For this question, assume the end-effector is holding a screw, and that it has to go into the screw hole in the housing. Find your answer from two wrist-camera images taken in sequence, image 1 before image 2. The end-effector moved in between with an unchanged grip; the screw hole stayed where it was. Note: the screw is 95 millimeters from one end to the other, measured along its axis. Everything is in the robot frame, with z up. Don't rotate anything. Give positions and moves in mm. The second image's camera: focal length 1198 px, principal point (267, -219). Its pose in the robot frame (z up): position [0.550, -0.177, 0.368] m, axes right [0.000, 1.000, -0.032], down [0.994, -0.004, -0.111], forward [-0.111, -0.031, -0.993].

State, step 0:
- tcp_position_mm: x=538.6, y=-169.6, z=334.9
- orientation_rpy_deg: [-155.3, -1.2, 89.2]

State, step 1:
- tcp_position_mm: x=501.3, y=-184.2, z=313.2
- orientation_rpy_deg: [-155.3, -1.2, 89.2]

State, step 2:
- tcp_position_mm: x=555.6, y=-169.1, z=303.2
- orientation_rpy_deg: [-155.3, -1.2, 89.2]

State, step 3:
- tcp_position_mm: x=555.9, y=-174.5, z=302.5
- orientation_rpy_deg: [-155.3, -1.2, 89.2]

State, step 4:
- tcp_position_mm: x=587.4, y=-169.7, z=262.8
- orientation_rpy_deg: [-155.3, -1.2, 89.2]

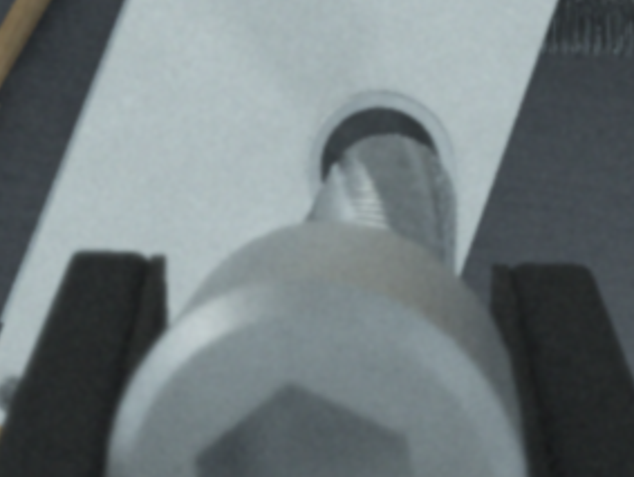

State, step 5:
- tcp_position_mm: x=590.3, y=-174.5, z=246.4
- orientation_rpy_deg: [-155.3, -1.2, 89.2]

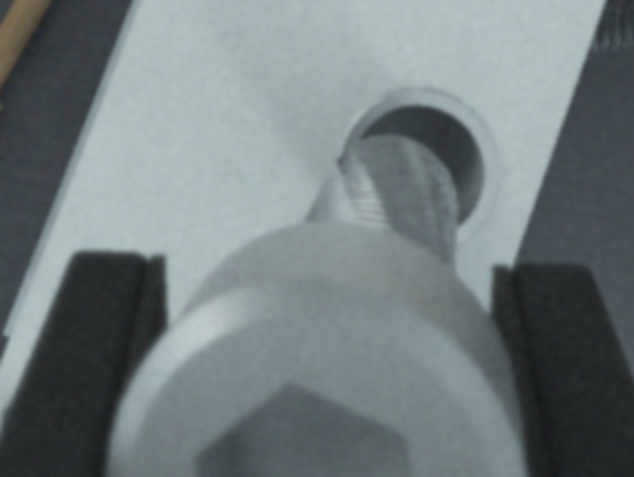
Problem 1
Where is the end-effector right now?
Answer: x=590.3, y=-174.5, z=246.4

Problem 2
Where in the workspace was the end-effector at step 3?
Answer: x=555.9, y=-174.5, z=302.5
